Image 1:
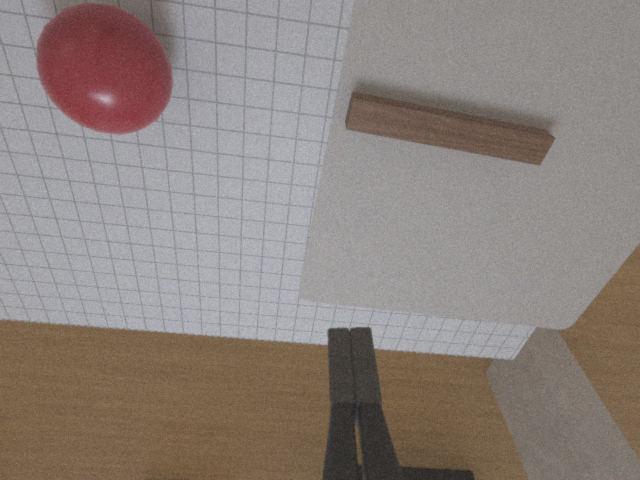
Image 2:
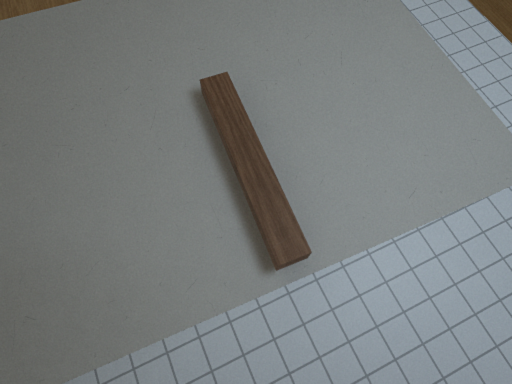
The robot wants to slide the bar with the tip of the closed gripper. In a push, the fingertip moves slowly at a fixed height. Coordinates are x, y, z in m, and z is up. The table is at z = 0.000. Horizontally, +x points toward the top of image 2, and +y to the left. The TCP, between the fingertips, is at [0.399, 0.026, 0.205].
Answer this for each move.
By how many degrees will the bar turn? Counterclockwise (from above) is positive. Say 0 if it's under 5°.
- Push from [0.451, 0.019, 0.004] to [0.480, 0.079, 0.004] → 0
